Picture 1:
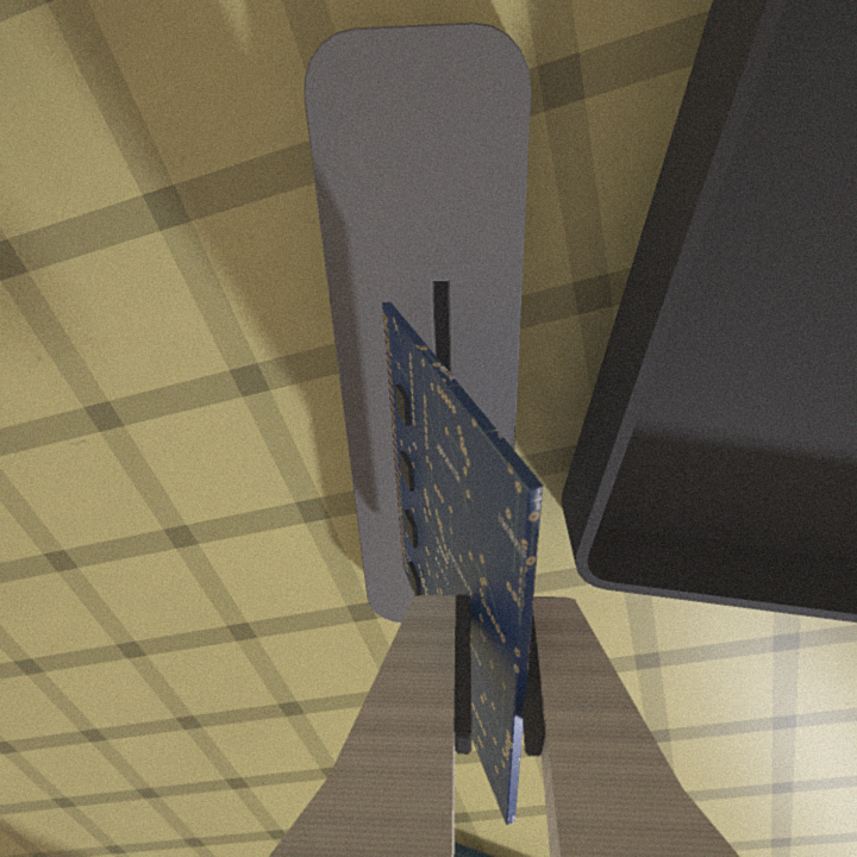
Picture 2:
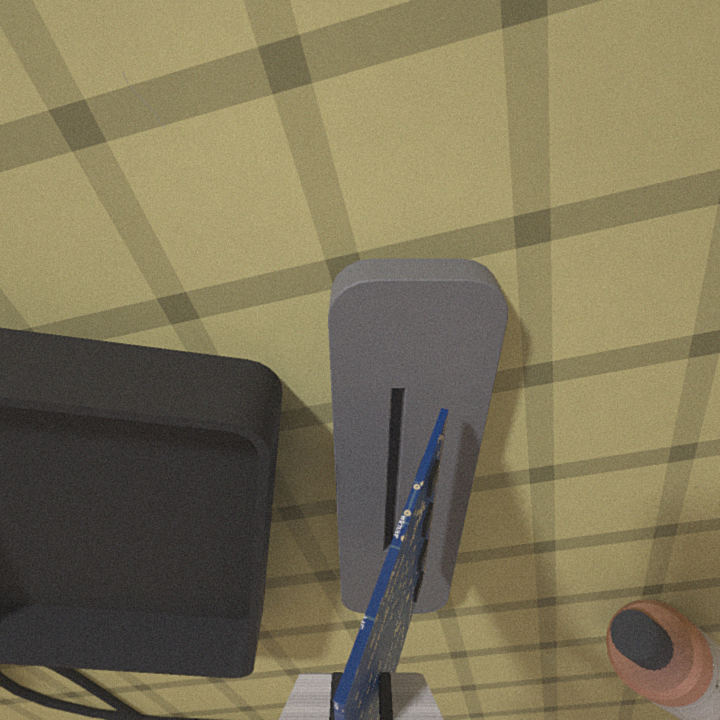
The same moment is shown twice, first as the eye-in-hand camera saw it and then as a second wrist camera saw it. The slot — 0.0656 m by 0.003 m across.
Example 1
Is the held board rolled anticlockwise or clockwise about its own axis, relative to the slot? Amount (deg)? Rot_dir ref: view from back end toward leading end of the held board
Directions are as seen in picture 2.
0°
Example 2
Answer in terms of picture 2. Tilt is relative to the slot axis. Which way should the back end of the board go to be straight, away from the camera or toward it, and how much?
Away from the camera, 3 degrees.
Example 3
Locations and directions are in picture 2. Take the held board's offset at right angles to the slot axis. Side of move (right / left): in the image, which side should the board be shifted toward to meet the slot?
Left
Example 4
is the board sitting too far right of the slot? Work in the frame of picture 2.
yes
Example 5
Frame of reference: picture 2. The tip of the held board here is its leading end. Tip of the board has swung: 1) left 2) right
2
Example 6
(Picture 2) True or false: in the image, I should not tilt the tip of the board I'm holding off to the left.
False
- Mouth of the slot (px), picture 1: (443, 431)
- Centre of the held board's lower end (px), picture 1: (397, 451)
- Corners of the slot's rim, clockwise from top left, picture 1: (432, 281), (447, 281), (453, 546), (441, 546)
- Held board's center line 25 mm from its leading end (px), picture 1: (435, 526)
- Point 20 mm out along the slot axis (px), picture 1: (440, 486)
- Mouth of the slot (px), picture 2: (393, 482)
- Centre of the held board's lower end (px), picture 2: (432, 502)
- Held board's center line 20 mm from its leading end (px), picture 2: (409, 571)
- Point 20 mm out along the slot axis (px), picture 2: (397, 551)
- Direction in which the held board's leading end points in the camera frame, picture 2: [0.36, -0.55, 0.75]
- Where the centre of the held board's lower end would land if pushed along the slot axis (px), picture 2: (429, 480)
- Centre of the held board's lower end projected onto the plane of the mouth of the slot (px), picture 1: (400, 434)
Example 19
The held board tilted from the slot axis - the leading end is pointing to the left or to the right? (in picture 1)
Left
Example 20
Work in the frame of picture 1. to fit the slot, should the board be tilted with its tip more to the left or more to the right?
right
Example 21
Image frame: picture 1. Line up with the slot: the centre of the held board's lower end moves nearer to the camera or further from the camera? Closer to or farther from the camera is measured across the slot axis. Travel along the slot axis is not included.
Nearer
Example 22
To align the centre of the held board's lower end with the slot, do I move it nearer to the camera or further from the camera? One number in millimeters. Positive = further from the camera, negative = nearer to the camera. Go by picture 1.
-2.1
